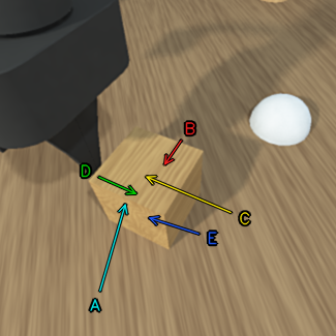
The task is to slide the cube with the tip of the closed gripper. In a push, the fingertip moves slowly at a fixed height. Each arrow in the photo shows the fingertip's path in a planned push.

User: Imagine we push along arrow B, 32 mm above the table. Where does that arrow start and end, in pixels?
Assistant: From [181, 140] to [165, 164]

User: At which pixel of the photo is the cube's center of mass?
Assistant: [152, 188]

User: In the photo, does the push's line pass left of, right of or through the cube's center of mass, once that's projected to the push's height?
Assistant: Through it

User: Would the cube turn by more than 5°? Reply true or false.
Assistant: false
